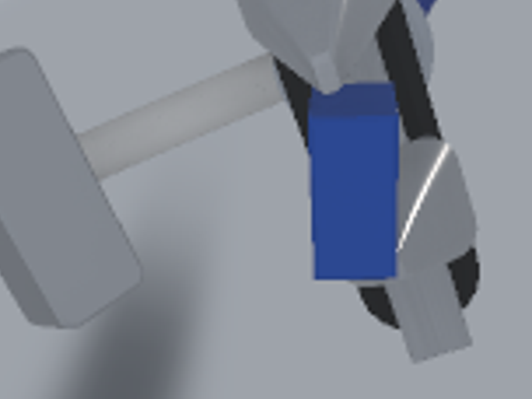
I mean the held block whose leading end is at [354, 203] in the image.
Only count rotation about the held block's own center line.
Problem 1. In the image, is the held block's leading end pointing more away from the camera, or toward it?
Toward
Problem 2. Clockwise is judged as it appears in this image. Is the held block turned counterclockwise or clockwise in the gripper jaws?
Clockwise
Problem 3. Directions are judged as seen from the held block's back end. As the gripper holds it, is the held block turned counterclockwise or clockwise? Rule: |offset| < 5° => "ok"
Counterclockwise
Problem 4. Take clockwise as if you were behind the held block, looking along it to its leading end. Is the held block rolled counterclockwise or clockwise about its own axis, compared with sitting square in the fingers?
Counterclockwise
